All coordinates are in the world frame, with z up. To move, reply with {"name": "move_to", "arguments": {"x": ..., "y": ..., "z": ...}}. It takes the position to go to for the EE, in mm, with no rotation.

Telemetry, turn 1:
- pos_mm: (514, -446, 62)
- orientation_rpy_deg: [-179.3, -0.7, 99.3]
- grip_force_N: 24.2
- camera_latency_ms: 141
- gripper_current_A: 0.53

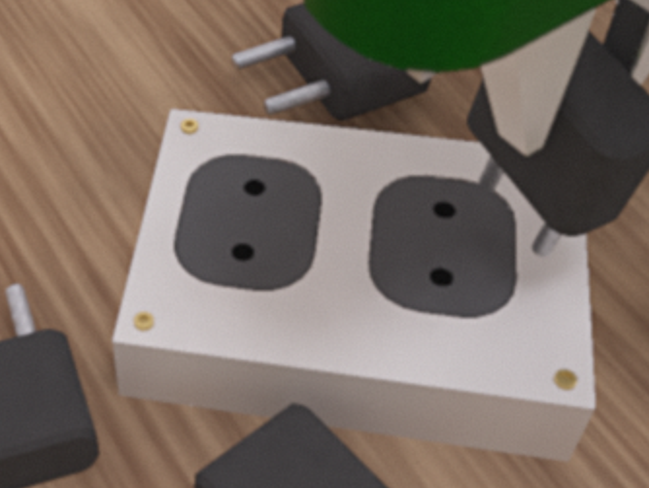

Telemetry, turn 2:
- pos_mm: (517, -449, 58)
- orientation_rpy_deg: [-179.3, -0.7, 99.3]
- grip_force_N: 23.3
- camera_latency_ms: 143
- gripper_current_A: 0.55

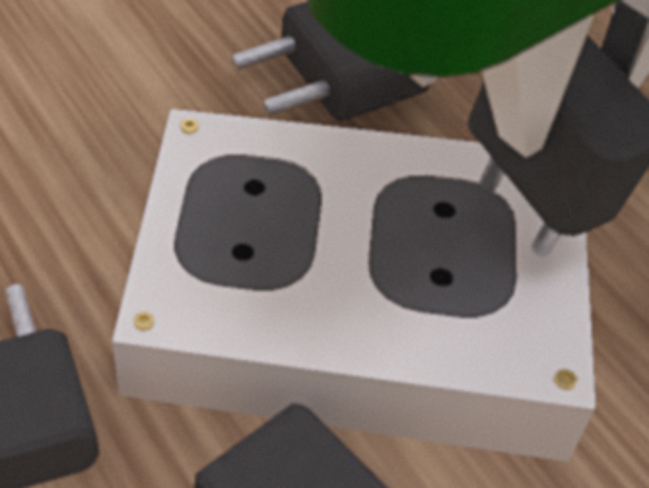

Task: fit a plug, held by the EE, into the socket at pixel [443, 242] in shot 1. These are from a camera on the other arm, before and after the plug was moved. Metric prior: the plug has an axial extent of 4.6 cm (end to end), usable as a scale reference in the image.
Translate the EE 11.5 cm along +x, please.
{"name": "move_to", "arguments": {"x": 632, "y": -449, "z": 58}}

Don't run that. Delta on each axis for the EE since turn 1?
(3, -3, -4)
